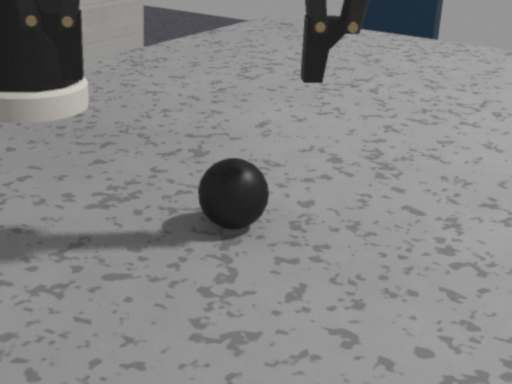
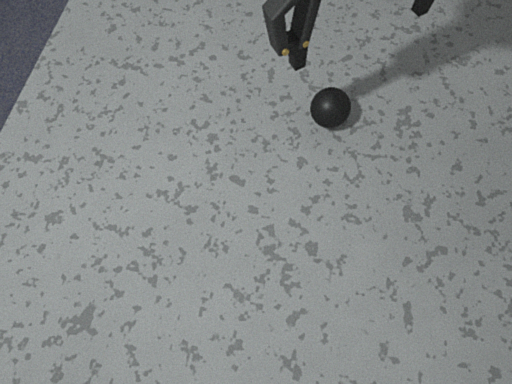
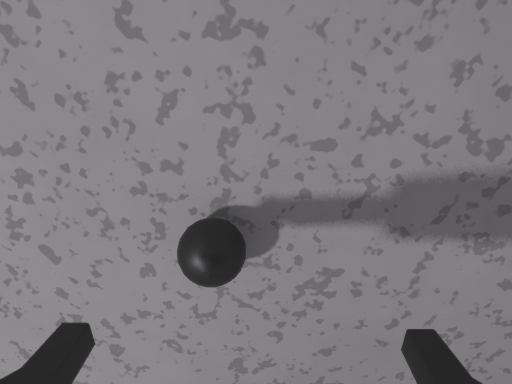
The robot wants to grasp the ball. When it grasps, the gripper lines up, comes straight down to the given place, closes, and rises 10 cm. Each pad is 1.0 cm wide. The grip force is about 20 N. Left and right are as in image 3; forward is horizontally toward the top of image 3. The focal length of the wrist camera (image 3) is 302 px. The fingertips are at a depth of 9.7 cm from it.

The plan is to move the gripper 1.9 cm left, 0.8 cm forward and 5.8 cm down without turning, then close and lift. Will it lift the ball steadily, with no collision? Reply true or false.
false
